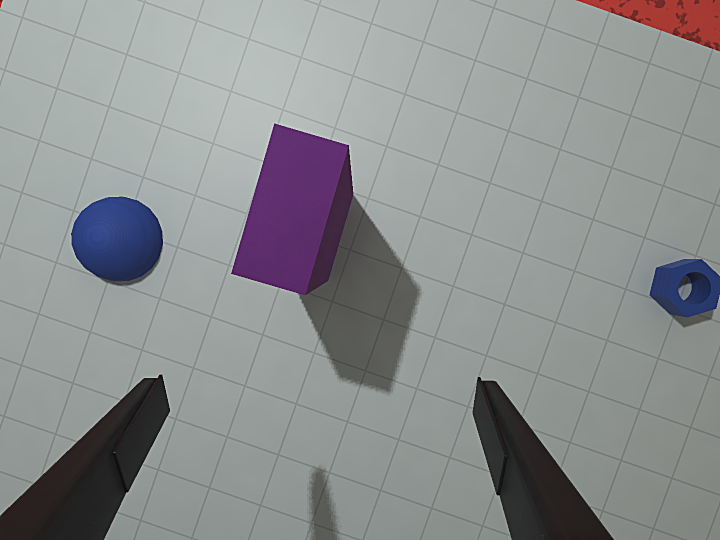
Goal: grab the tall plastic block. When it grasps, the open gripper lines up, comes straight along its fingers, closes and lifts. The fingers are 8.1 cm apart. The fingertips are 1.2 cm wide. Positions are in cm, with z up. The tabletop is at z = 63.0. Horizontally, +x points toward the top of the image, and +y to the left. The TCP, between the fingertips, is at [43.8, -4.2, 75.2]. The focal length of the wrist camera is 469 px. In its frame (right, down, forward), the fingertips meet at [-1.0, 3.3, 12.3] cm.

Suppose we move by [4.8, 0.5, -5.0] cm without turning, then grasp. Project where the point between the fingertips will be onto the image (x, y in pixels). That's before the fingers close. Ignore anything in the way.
[317, 225]

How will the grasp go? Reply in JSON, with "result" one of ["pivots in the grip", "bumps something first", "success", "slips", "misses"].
{"result": "success"}
